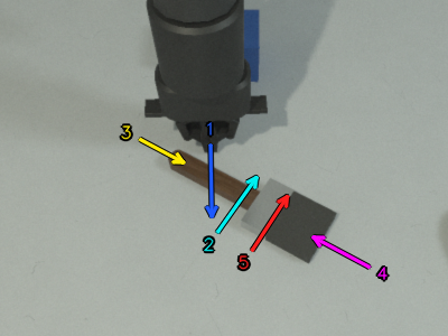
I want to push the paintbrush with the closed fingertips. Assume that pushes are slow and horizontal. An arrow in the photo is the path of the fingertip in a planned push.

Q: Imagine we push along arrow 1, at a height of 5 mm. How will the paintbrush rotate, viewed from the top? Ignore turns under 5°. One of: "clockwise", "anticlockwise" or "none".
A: anticlockwise
